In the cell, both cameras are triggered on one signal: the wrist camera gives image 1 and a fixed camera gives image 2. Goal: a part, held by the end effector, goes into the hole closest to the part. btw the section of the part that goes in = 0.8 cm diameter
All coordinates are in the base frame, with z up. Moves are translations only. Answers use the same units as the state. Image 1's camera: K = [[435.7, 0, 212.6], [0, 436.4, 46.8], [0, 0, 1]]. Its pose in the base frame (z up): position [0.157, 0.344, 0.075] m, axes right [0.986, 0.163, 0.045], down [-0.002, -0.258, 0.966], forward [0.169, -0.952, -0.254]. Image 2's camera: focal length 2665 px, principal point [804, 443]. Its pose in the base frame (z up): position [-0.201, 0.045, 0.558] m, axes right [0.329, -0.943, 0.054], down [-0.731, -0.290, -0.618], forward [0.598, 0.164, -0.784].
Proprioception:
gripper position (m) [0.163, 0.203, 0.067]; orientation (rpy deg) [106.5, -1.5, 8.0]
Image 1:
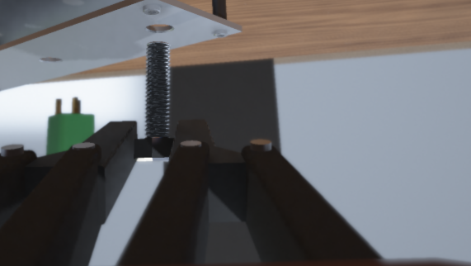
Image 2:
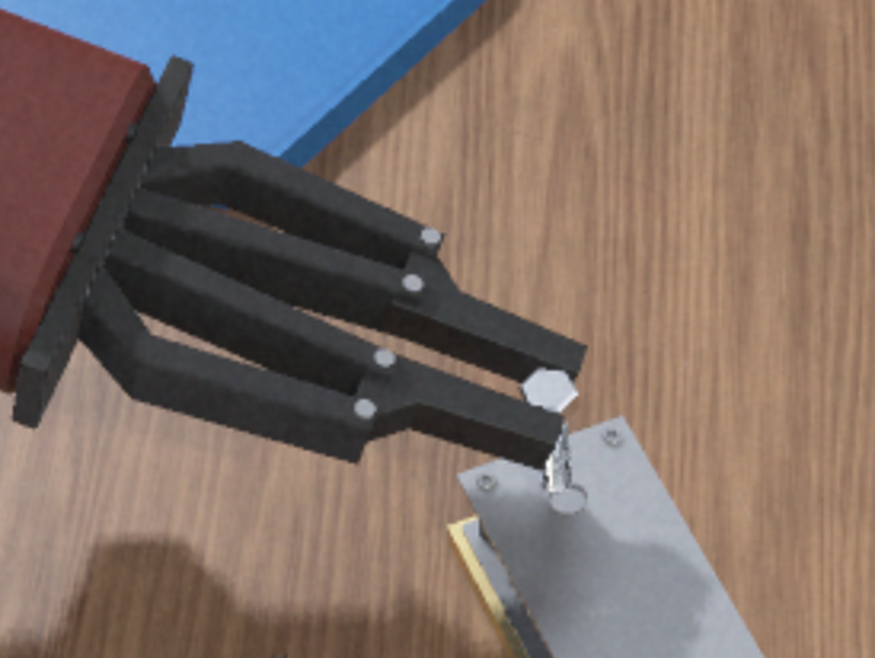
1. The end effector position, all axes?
[0.163, 0.203, 0.067]
